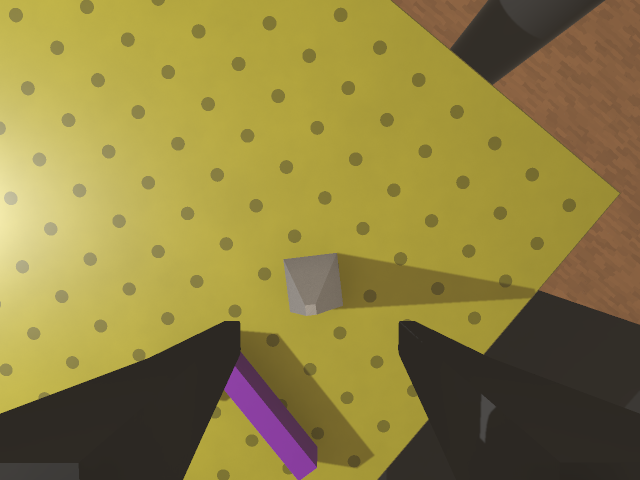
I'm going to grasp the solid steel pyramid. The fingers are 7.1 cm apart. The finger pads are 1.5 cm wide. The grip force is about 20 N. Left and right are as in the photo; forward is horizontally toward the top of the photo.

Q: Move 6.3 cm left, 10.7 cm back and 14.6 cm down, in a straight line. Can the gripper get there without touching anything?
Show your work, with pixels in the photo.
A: Path of the gripper's tip: (319, 336) to (246, 401)
Height above the table: 16.8 cm to 2.2 cm
Nothing is in the way.
Answer: Yes

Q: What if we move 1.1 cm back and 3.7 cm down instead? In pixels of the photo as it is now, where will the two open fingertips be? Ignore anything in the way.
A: (255, 334) and (383, 334)

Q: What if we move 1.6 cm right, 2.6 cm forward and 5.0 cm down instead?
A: (285, 264) and (407, 264)

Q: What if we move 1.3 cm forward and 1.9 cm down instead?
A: (248, 299) and (390, 299)

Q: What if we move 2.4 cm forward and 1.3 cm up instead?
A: (232, 290) and (406, 290)
